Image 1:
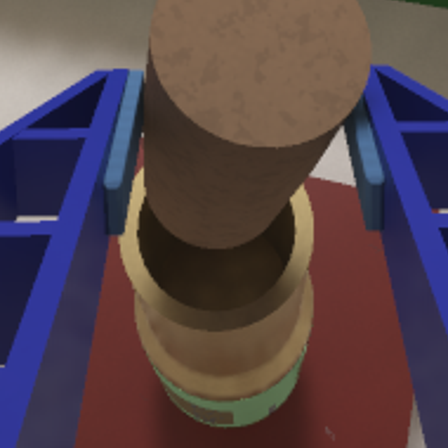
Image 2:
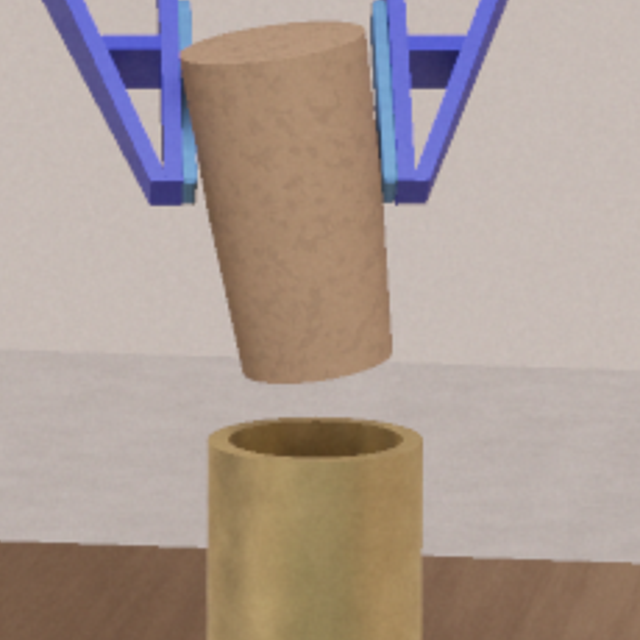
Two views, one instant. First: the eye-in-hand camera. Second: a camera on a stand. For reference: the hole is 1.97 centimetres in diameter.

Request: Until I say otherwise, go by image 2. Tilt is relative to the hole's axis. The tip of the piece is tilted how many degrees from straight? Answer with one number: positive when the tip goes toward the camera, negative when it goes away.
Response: -4°
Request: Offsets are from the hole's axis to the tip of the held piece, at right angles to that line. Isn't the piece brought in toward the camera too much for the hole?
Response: Yes
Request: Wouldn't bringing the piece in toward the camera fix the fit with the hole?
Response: No
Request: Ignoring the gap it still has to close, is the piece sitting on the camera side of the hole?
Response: Yes
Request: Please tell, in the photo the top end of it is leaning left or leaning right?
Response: left
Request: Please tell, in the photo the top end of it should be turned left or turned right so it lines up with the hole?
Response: right
